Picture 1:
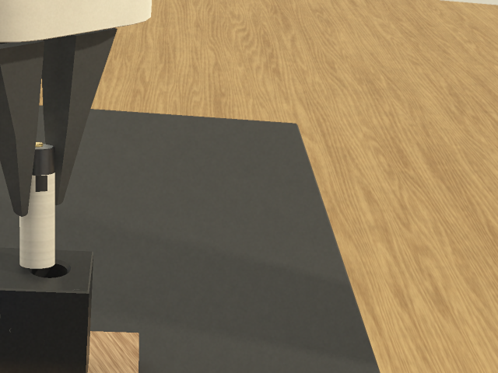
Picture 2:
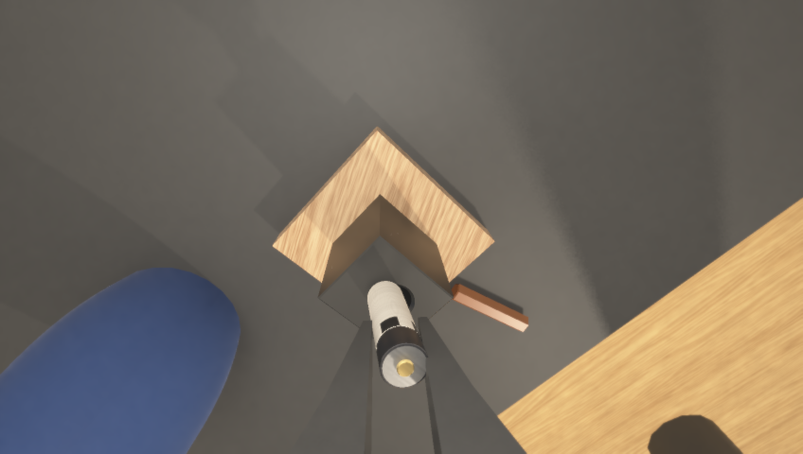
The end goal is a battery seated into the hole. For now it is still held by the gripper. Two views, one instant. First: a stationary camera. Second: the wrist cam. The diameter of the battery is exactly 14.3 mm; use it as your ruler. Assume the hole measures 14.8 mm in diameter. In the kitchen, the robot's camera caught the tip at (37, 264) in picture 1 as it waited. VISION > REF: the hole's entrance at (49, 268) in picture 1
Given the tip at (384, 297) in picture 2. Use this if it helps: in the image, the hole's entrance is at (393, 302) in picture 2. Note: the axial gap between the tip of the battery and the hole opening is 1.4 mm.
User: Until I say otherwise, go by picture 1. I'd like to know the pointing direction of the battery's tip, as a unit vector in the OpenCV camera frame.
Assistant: [-0.04, 0.98, 0.20]

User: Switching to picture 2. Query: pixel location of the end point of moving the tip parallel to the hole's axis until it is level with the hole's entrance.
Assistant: (384, 295)

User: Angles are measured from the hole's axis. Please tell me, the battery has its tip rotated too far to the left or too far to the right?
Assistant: Too far to the left.

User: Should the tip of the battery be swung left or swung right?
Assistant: It should be swung right.

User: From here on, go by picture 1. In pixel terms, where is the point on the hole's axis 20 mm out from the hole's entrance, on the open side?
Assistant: (50, 224)

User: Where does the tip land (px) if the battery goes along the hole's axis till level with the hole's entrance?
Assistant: (37, 267)

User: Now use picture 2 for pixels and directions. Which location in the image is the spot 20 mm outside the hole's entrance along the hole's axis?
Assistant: (395, 332)

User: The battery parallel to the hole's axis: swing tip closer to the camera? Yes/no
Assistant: yes

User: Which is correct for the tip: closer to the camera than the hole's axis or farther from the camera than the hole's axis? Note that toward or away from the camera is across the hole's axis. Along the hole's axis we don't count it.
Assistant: closer

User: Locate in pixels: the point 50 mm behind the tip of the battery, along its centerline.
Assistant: (405, 366)

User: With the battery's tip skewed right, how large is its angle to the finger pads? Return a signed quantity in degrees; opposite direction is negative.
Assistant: -6

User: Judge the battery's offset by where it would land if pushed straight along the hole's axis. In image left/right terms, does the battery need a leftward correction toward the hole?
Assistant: No
